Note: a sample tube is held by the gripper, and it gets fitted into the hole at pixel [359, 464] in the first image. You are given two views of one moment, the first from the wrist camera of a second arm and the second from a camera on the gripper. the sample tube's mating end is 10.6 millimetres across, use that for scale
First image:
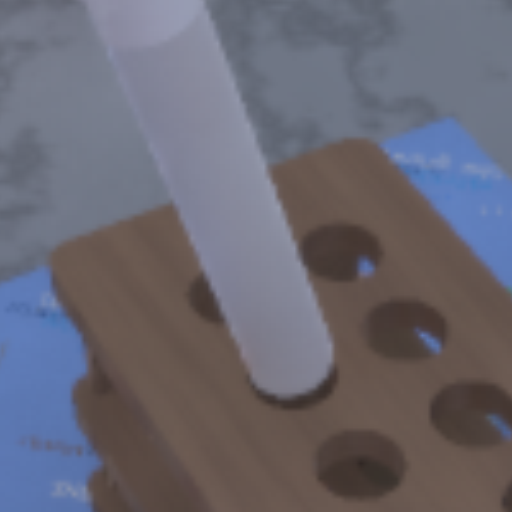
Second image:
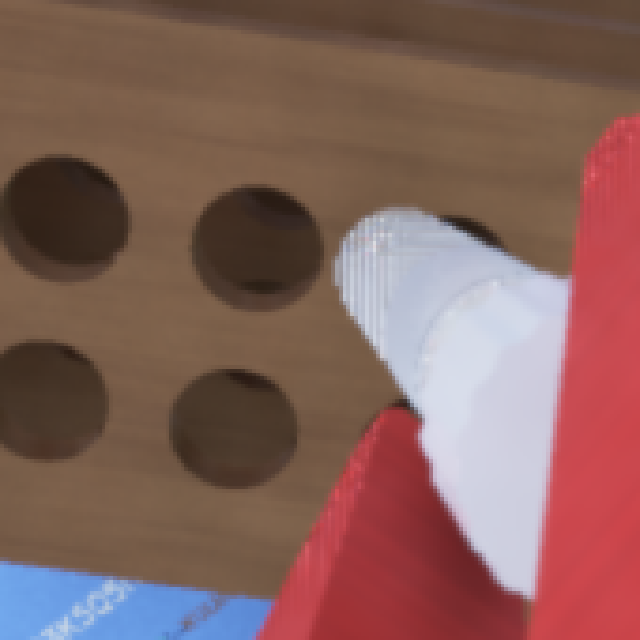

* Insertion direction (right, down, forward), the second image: [-0.01, -0.29, 0.96]
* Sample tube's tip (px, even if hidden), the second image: (399, 270)
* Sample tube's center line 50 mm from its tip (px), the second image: (465, 329)
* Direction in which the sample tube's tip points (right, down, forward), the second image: [-0.15, -0.07, 0.99]
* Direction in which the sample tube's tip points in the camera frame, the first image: [0.23, 0.53, 0.82]
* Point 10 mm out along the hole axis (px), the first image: (361, 408)
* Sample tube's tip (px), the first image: (293, 366)
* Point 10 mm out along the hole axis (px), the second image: (243, 284)
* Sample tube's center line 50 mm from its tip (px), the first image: (156, 30)
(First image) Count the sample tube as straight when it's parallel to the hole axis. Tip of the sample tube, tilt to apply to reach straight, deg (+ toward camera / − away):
2°
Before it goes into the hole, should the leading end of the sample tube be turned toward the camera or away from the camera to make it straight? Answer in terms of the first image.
toward
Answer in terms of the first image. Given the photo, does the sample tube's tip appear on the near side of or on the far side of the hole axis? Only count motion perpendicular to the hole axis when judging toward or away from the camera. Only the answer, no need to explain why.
Far side
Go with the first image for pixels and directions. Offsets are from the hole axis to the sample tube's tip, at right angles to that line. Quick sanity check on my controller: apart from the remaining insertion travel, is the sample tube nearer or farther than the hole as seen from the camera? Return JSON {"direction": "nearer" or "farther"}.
{"direction": "farther"}
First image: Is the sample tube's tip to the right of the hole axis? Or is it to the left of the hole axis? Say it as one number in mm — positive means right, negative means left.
-8
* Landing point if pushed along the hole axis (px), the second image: (403, 247)
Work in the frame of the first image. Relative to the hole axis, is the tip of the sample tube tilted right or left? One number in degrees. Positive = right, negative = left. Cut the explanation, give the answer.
15
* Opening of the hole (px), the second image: (257, 249)
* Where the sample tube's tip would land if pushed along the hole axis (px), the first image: (294, 404)
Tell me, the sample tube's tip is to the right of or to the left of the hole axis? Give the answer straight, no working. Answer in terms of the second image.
Right
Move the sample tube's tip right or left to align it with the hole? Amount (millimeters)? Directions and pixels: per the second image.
Left, 12 mm
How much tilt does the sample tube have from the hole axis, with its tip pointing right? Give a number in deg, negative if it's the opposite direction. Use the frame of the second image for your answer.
-4
